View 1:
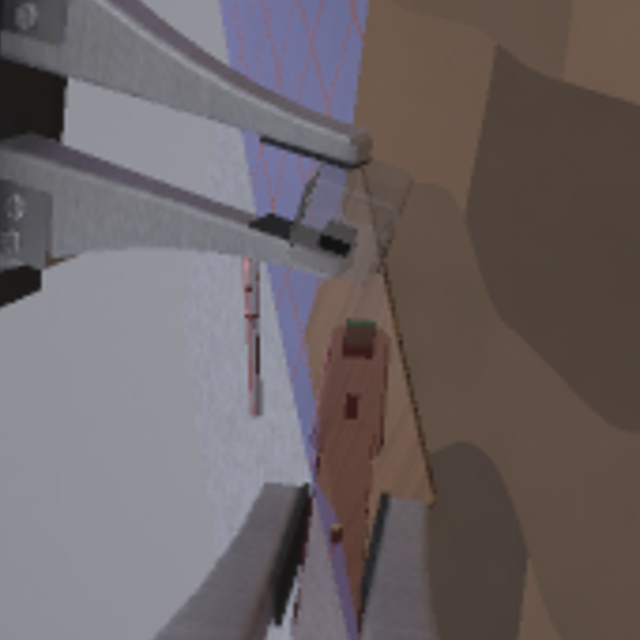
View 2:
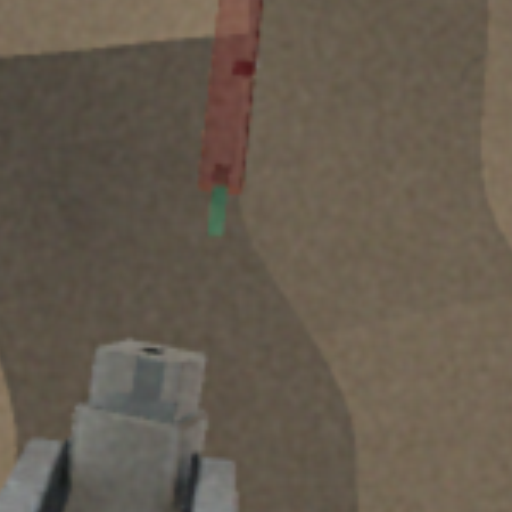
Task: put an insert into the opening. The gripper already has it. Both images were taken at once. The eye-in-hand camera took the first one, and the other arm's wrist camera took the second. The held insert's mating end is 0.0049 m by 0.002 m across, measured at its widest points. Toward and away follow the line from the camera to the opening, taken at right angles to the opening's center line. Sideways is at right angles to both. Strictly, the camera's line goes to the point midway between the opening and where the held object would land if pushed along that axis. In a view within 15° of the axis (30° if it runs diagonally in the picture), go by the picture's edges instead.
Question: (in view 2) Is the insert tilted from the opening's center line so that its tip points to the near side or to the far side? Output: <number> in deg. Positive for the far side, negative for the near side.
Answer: -7
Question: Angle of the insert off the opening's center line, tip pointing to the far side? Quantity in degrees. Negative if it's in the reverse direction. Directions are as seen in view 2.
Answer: -7
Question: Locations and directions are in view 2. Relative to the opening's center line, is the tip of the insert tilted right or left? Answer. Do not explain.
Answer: Right
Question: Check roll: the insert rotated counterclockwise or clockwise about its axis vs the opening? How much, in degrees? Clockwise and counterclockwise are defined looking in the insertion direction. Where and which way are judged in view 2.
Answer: Unclear from this view: somewhere between 1° counterclockwise and 33° counterclockwise. I'd look again from closer, or from another side.
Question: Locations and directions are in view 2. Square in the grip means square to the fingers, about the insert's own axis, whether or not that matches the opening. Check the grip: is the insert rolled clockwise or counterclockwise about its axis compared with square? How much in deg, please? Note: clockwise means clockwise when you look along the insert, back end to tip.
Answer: Unclear from this view: somewhere between 7° clockwise and 25° counterclockwise. A closer look or another angle would help.
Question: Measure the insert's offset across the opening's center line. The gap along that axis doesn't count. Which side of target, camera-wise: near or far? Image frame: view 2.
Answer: Far.
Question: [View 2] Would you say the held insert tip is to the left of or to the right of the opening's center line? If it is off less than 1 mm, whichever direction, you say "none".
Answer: Right
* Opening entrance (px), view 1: (334, 245)
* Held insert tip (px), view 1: (361, 325)
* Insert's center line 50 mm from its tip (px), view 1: (340, 494)
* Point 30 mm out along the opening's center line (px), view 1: (295, 326)
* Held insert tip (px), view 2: (214, 235)
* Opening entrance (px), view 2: (153, 350)
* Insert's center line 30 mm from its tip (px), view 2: (237, 27)
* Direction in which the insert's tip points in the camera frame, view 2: [-0.10, 0.99, -0.10]
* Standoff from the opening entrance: 16 mm
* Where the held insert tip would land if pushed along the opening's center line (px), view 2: (196, 350)
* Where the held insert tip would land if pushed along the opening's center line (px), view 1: (377, 282)
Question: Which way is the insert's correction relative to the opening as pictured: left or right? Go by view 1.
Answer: Left
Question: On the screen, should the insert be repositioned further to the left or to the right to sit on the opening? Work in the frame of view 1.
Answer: It should be repositioned further to the left.
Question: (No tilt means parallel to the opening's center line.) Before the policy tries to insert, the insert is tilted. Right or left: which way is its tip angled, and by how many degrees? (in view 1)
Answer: Left, 6 degrees
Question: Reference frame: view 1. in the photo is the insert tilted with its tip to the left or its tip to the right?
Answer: left
